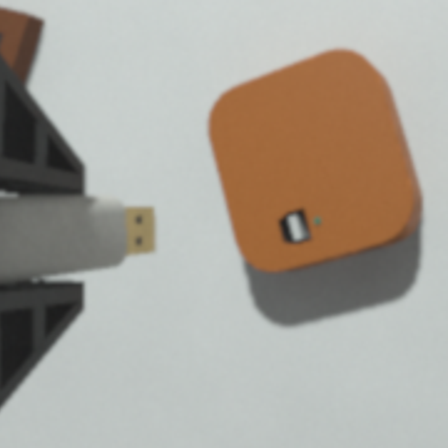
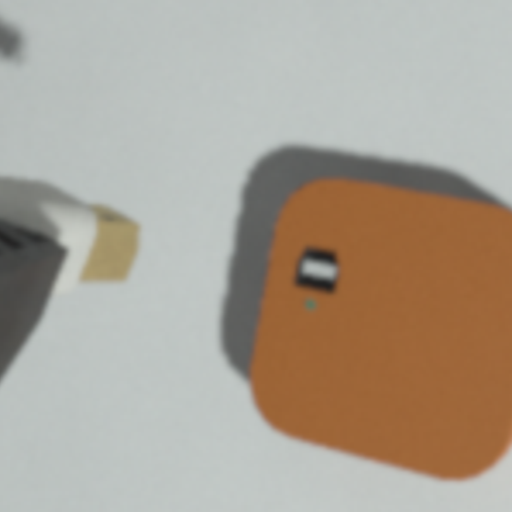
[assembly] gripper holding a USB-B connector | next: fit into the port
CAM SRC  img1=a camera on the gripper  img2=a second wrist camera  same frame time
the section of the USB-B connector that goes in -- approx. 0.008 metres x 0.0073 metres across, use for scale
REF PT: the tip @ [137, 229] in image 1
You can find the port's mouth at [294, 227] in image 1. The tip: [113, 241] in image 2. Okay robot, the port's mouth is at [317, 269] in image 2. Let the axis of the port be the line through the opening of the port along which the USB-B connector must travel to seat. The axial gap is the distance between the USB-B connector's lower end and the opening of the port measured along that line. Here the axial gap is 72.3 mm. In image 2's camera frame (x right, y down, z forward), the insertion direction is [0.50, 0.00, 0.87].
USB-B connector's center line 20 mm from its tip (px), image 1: [69, 233]
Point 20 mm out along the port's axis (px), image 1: [266, 226]
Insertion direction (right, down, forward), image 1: [0.47, -0.03, 0.88]
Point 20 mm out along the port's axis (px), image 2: [276, 269]
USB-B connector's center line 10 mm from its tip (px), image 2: [64, 238]
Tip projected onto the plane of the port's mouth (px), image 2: [318, 251]
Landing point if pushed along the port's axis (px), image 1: [283, 232]
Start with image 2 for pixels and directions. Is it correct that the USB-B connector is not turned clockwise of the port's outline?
No
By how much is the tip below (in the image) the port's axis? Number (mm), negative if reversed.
-3.4
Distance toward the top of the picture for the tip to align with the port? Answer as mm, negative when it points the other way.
-3.4
